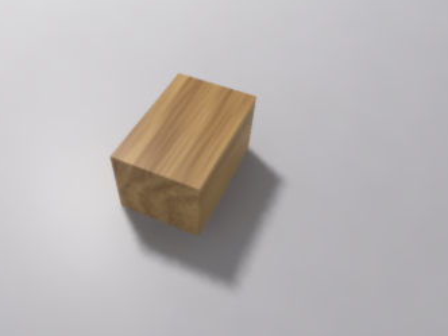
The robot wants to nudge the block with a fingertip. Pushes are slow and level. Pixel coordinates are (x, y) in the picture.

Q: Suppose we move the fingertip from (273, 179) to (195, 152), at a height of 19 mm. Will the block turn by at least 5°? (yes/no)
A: no
